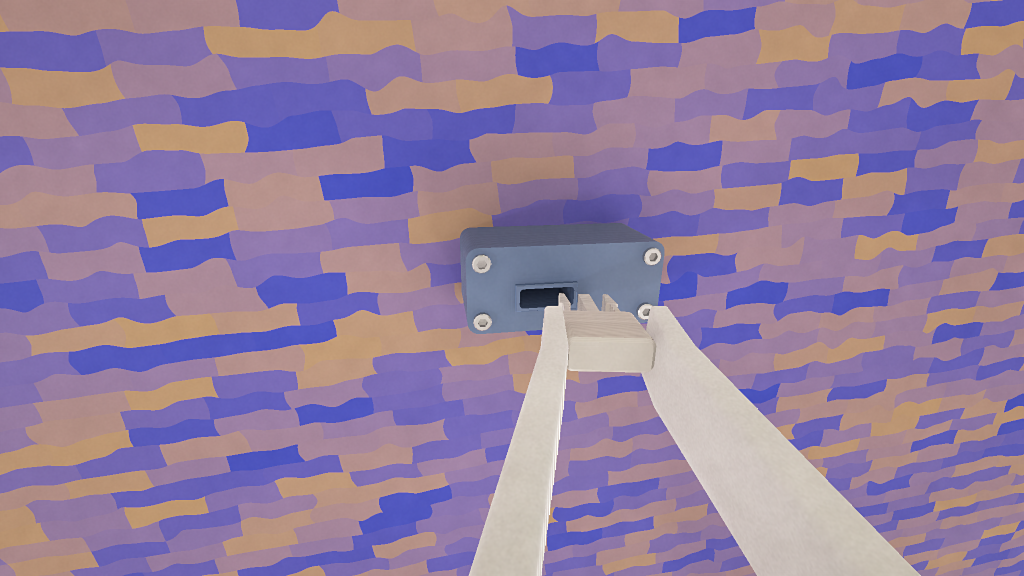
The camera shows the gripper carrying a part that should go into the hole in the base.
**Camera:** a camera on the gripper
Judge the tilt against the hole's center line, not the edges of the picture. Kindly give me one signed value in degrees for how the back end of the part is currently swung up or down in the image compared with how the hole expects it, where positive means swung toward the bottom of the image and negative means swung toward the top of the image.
-5°
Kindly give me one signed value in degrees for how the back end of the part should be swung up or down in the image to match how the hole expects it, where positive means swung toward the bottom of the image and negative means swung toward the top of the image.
+5°
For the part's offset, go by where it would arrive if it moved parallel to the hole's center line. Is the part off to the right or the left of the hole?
It's off to the right.
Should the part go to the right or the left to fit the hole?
It should go to the left.
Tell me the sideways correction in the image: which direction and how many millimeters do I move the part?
Left, 12 mm
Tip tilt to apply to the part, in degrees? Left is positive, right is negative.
+10°
